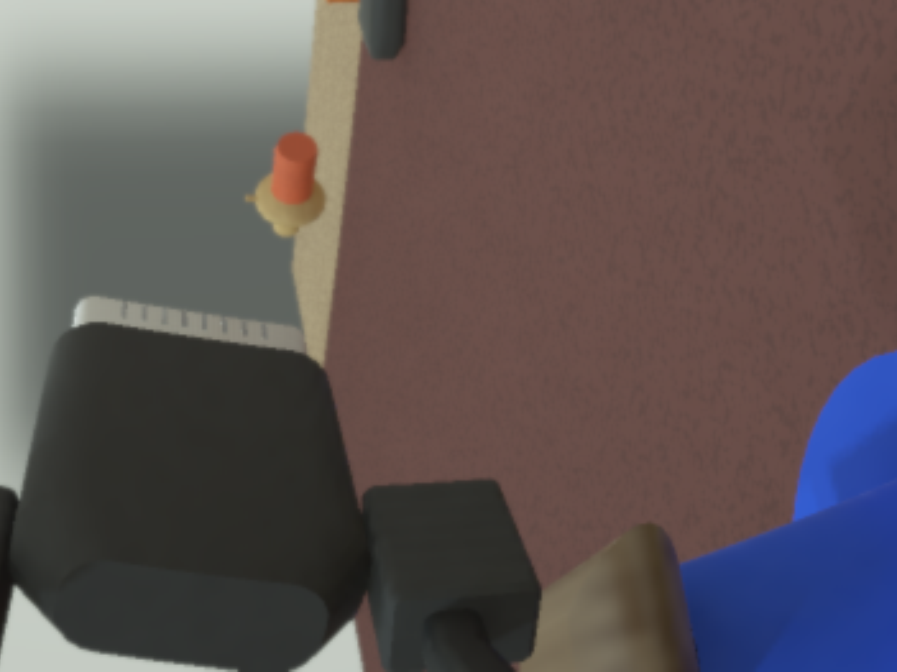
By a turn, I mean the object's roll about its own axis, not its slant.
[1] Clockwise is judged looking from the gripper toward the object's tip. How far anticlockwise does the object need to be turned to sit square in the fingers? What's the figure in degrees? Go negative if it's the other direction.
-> 10
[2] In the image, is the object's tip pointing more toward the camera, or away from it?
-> Away
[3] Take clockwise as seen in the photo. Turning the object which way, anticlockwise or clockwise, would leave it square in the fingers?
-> Anticlockwise
